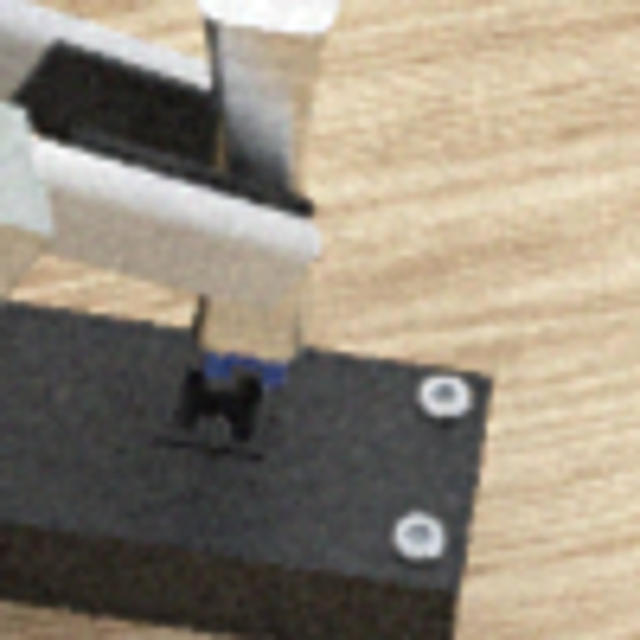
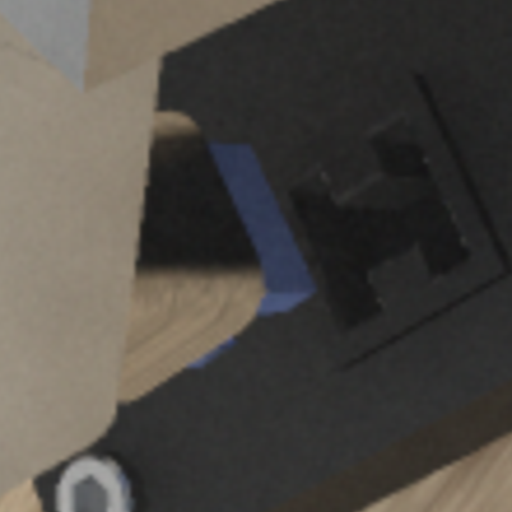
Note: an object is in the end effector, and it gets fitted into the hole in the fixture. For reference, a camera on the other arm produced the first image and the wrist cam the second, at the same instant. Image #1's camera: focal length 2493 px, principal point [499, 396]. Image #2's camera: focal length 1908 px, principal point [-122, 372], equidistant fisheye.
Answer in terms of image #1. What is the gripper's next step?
Shift the object 3.7 mm left. Then push it straight in.
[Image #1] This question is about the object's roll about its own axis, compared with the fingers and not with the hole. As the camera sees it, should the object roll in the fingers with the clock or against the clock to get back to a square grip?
against the clock
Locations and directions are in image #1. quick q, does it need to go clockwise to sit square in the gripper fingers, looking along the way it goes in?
no
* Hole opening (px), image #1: [218, 403]
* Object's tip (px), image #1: [250, 354]
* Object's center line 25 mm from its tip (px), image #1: [259, 209]
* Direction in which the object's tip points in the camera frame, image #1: [-0.11, 0.60, 0.79]
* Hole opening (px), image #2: [373, 223]
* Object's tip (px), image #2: [228, 257]
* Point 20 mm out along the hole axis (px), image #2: [160, 215]
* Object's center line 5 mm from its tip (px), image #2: [171, 258]
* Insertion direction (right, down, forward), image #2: [0.72, -0.04, 0.70]
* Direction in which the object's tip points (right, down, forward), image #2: [0.73, -0.06, 0.68]
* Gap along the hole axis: 9.9 mm
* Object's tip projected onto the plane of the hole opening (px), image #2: [327, 258]
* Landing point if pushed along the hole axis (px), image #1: [249, 406]
